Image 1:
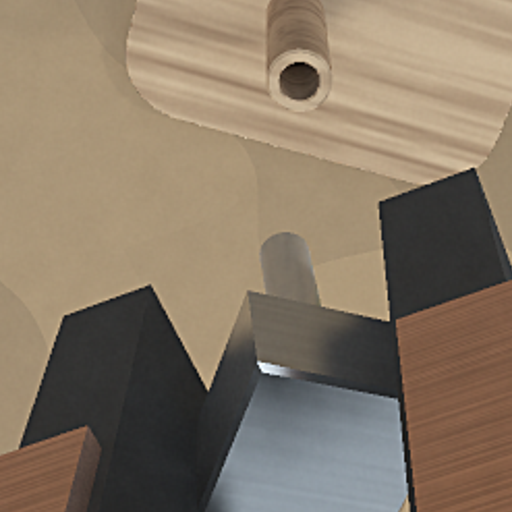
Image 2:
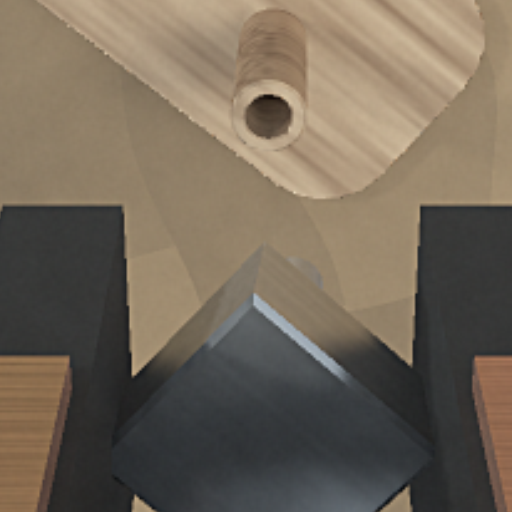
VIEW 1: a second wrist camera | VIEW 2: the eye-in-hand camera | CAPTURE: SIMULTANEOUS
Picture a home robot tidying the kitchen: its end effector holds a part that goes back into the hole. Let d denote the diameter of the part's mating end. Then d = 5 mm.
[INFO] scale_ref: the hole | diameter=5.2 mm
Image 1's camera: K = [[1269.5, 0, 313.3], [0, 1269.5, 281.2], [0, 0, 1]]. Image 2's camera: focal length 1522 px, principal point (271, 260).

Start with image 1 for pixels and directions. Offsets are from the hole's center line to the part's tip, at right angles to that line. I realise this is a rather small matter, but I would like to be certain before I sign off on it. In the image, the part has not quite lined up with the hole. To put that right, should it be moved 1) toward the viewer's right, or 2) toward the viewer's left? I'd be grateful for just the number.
1

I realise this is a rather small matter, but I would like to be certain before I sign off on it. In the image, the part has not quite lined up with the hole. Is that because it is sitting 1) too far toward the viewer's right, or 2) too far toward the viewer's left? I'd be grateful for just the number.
2

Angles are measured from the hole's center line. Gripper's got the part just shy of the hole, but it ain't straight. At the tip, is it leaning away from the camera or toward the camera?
Toward

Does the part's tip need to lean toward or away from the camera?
It needs to lean away from the camera.

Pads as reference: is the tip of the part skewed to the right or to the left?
Left

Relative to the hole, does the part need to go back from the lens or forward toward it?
Forward toward the lens, 2 mm.

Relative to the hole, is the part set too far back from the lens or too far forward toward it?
Too far back from the lens, 2 mm.

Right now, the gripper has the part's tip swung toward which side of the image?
Left

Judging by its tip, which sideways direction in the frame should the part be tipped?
Right
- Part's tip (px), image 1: (284, 251)
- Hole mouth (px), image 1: (299, 82)
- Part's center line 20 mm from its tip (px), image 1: (307, 375)
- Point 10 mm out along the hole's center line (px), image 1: (301, 112)
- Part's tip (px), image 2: (293, 282)
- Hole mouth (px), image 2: (268, 117)
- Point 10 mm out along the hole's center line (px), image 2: (266, 153)
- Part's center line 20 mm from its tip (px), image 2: (276, 384)
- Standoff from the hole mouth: 0.041 m
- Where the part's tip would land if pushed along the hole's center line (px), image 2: (296, 110)
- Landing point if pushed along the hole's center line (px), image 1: (279, 96)
